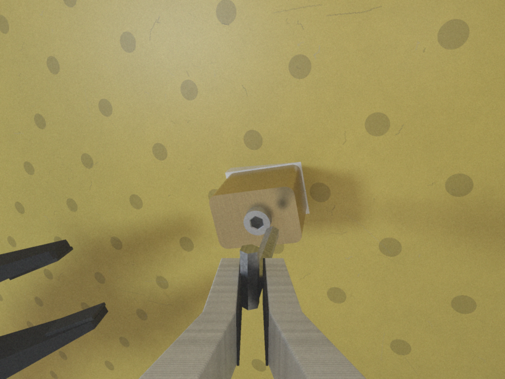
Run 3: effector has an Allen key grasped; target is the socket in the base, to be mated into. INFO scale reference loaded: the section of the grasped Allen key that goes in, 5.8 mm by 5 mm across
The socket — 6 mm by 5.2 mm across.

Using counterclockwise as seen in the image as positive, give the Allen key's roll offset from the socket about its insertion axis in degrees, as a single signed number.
-11
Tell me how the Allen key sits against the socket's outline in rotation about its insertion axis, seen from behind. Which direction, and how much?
Clockwise, 11 degrees
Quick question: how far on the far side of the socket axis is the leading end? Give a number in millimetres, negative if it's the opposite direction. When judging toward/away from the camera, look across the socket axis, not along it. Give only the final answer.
-4.3
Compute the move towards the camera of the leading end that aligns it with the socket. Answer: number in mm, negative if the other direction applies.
-4.3
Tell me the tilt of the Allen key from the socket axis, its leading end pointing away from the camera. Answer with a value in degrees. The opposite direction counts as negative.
+1
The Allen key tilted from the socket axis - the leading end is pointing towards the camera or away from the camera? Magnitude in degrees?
1 degree away
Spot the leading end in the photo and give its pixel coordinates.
(272, 232)
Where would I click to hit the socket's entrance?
(256, 223)
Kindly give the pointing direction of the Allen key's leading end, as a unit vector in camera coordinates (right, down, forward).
[0.20, -0.32, 0.93]
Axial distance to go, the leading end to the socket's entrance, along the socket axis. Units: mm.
10.2 mm
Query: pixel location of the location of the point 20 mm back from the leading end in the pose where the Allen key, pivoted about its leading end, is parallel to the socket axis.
(264, 257)
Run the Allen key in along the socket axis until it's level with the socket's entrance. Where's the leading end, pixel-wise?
(276, 221)
